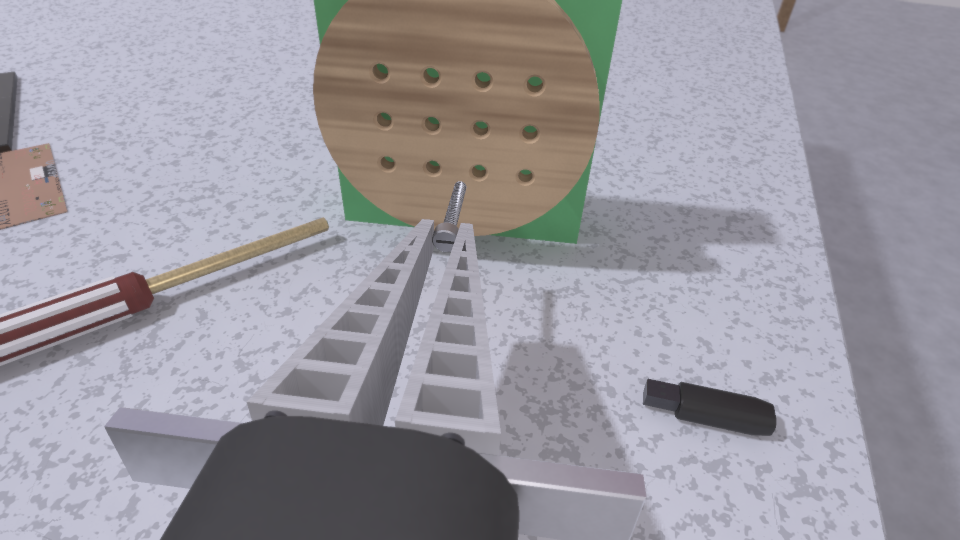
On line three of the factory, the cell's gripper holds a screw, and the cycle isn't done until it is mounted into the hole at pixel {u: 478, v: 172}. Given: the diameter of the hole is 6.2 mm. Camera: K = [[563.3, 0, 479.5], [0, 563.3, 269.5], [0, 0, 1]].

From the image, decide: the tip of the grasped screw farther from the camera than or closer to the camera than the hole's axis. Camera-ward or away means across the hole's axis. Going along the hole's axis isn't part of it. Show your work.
Tip at [460, 186], hole at [478, 172]
Gap along the axis ≈ 21.4 mm
Pushed straight in, it lands at [467, 159]
Its miss has a component of 10.0 px closer to the camera
Scale that way ≈ 2.05 px/mm
Offset = 10.0 / 2.05 = 4.9 mm
Answer: Closer
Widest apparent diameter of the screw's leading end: 12 px
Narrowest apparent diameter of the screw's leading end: 10 px
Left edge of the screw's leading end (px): [454, 184]
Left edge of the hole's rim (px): [471, 170]
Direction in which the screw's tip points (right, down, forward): [0.12, -0.64, 0.76]
